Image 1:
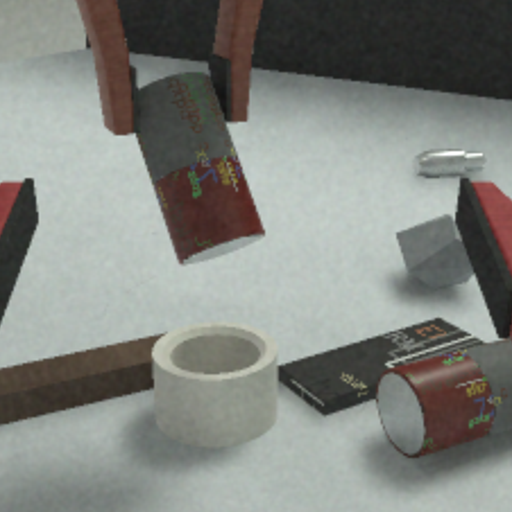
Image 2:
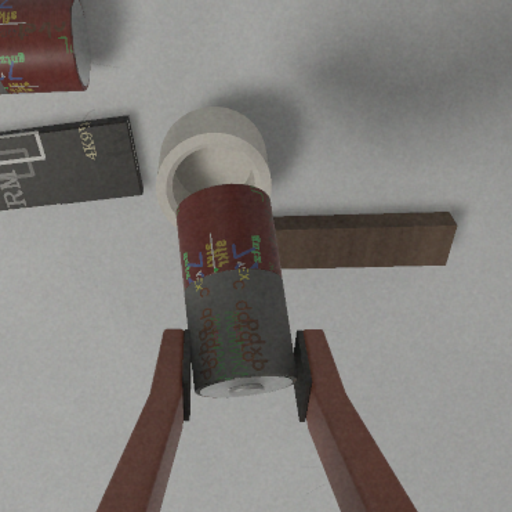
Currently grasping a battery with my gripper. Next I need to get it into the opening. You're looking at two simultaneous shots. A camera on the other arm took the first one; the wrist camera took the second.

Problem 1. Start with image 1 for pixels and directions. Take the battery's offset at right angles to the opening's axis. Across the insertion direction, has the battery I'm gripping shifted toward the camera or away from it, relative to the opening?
It has shifted toward the camera.
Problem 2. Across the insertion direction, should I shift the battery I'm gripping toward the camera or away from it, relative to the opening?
I should shift it away from the camera.
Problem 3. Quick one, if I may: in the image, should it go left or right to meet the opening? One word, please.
left
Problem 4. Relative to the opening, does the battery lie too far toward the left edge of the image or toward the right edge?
It lies too far toward the right edge.
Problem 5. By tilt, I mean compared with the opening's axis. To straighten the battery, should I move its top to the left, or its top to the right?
Top to the right
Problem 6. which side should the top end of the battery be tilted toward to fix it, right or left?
right
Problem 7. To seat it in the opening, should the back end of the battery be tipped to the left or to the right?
right
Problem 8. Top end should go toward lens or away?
toward
